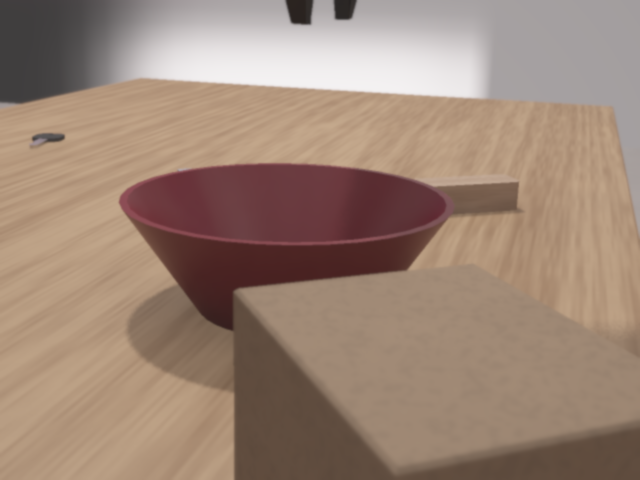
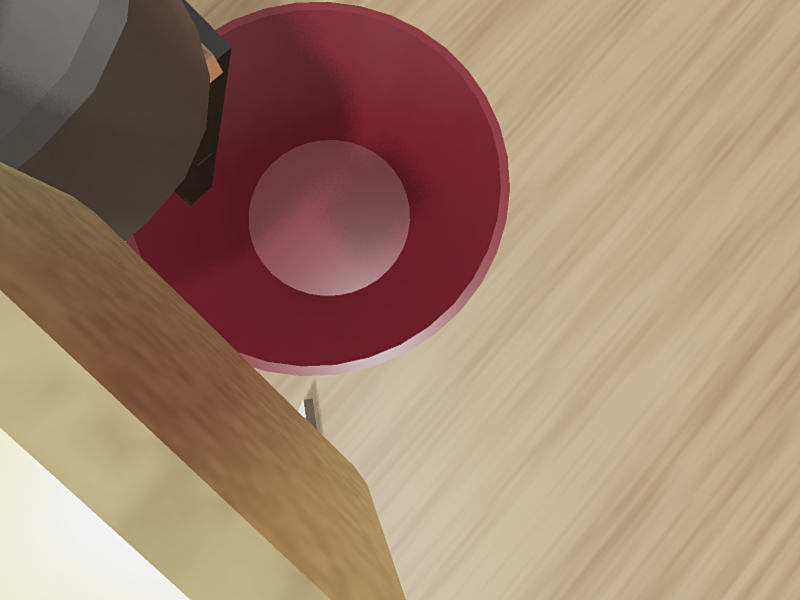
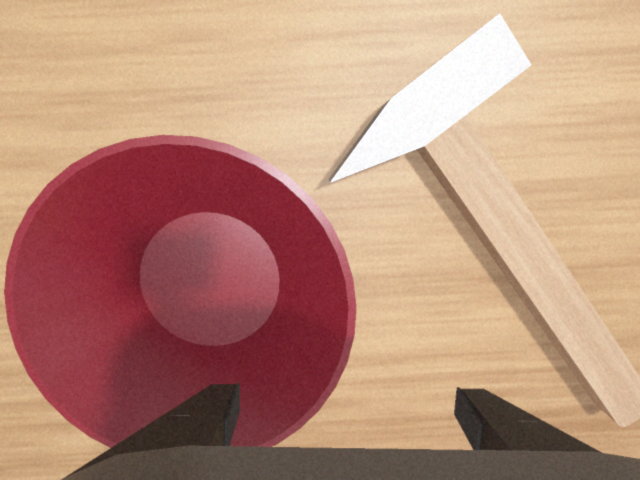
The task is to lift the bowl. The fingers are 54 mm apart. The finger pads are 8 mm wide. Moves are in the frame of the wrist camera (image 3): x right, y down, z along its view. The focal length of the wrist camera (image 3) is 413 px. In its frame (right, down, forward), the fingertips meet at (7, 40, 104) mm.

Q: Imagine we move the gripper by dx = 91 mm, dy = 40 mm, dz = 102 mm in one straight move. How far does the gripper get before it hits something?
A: All the way
